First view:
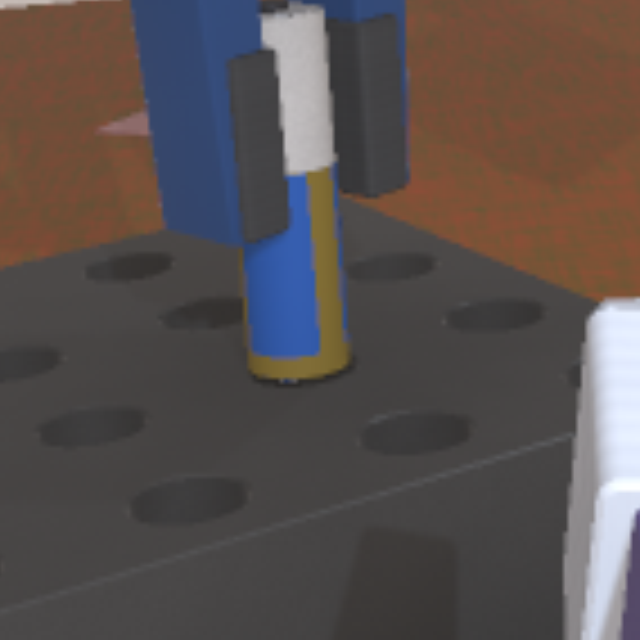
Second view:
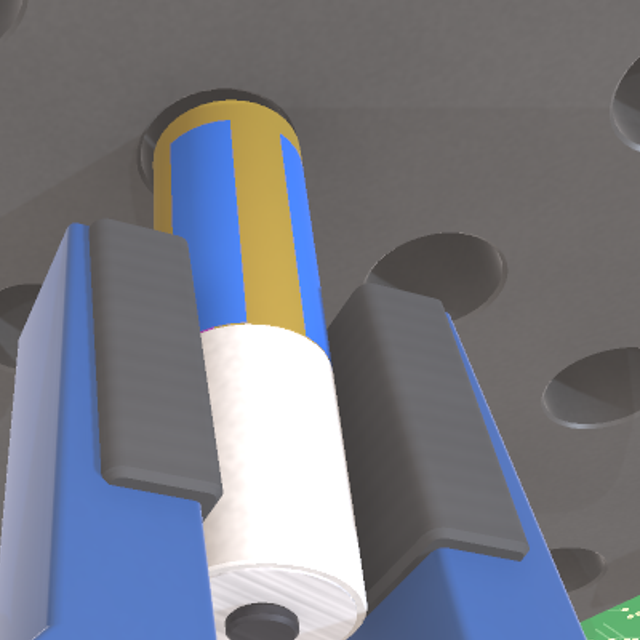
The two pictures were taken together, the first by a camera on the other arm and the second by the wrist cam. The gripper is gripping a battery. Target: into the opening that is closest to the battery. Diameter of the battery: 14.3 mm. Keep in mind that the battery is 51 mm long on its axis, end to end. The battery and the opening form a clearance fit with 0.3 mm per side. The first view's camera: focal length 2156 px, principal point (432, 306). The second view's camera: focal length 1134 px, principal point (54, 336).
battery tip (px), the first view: (299, 365)
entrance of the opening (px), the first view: (303, 366)
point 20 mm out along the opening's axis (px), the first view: (287, 231)
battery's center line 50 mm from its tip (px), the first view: (270, 10)
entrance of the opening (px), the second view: (216, 154)
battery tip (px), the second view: (226, 157)
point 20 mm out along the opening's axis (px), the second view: (238, 300)
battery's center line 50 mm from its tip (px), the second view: (261, 618)
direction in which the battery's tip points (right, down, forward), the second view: [0.05, -0.74, 0.67]
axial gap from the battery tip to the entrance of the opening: 0.5 mm
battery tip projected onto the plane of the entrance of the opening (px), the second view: (225, 154)
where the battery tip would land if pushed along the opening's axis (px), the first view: (299, 368)
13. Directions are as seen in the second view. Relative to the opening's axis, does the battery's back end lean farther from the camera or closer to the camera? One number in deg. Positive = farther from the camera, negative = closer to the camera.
-1
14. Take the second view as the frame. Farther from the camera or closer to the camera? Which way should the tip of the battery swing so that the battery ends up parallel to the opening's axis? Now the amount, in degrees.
closer, 1°
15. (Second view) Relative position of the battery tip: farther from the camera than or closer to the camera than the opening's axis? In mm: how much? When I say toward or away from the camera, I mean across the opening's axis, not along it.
farther, 0.2 mm
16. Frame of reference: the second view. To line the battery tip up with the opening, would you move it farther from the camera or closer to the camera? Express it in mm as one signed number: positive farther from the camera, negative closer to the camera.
-0.2
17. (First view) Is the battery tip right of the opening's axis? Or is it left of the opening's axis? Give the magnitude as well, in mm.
left, 0.5 mm
